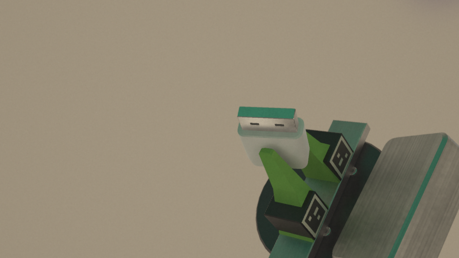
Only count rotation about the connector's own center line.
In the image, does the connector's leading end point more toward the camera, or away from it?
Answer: Toward
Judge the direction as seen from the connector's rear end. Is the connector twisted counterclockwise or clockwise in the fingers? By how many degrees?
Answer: 16° clockwise
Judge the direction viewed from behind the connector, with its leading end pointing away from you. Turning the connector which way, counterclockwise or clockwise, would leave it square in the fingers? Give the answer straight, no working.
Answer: Counterclockwise
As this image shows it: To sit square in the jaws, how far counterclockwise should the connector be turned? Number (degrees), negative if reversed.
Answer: -16
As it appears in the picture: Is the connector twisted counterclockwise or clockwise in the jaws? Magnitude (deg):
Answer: 16° counterclockwise
